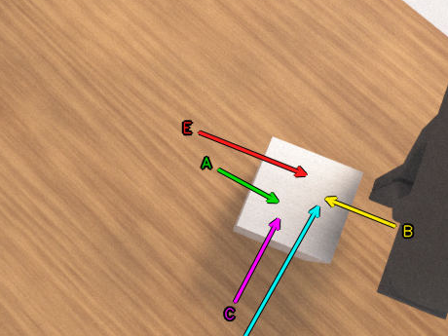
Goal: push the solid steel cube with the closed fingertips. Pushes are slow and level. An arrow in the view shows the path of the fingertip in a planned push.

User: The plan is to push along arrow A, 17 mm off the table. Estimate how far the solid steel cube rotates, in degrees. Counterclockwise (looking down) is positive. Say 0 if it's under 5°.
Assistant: 0
